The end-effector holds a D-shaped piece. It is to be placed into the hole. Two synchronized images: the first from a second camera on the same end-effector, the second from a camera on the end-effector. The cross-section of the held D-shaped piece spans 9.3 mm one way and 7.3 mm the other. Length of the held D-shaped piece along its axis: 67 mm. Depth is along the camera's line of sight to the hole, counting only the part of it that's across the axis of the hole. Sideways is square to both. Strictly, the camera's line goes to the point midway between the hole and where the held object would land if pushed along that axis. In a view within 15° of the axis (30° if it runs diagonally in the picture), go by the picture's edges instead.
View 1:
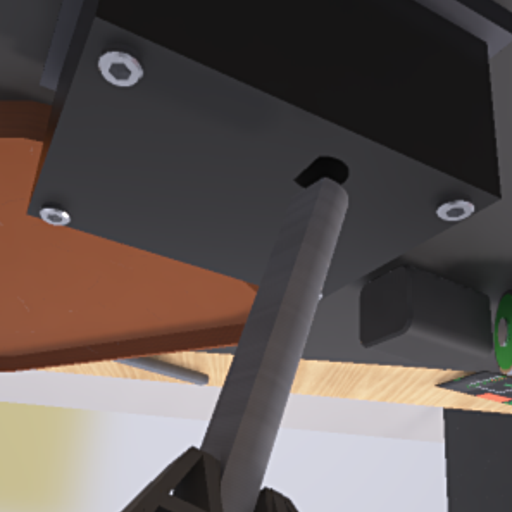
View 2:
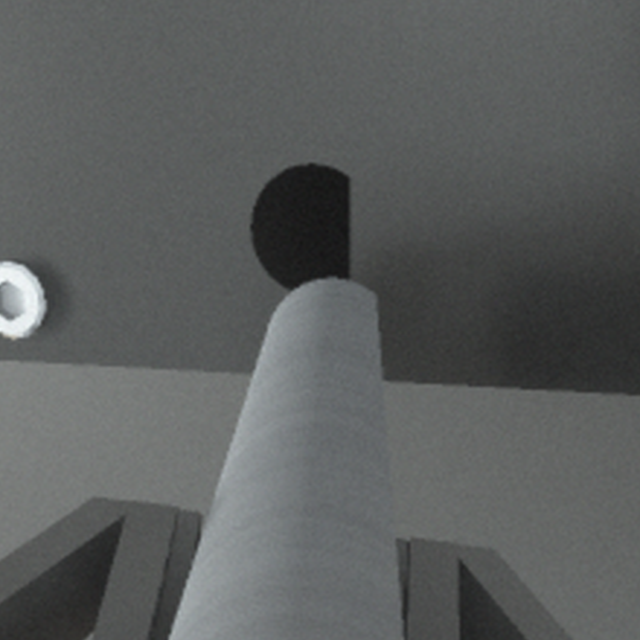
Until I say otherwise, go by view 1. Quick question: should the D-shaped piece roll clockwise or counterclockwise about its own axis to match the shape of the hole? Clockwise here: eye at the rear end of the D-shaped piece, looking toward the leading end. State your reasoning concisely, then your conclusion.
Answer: Across its leading end, its midline runs from (302, 183) to (335, 210)
Matched to the hole, that would run from (301, 185) to (337, 209)
So it's rolled about 8° clockwise
Answer: counterclockwise
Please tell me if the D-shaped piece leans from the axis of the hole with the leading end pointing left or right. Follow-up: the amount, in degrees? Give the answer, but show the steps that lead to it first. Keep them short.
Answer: Leading end at (319, 197)
30 mm back along its center line: (264, 358)
If it were straight, that would be at (312, 377)
The difference has a component of 47.6 px left
At about 7.23 px/mm, that's 47.6 / 7.23 = 6.6 mm
Its rear end leans asin(6.6 / 30) = 13° that way, so its leading end points right
Answer: right, 13°
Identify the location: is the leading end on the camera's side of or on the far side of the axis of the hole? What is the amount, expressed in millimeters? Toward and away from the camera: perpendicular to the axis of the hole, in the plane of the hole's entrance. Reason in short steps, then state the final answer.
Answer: View 1: leading end at (319, 197), hole at (320, 173)
View 2: leading end at (331, 343), hole at (312, 230)
Let g be the gap along the axis, d the offset away from view 1's camera, and s the offset to the right in view 1
s ≈ 0.0 mm
In view 1 it looks 3.6 mm out along the axis: 0.8 g + 0.59 d = 3.6
In view 2 it looks 7.9 mm across the axis (down is positive): -0.98 d + 0.2 s = 7.9
Solving: g = 10.4 mm, d = -8.1 mm
Answer: camera's side, 8.1 mm
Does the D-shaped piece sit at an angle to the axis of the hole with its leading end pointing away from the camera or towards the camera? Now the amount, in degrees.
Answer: away, 8°
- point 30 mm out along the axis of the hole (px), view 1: (314, 329)
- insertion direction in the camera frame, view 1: [0.10, -0.93, 0.35]
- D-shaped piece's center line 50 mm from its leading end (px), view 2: (311, 584)
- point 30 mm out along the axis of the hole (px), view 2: (166, 292)
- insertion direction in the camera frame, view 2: [0.31, -0.32, 0.89]
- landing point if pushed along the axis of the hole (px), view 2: (368, 317)
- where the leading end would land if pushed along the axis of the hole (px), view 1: (321, 144)
